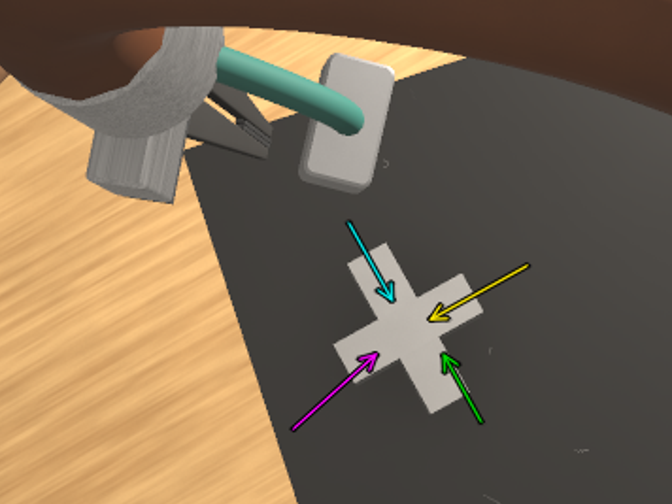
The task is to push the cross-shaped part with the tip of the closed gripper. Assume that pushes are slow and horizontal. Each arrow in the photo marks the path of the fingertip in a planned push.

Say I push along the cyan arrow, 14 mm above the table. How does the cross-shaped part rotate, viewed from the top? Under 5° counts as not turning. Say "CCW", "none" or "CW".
none

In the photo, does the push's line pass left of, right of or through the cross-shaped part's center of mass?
Through it

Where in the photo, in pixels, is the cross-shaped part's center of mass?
(408, 330)

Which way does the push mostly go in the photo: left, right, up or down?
down
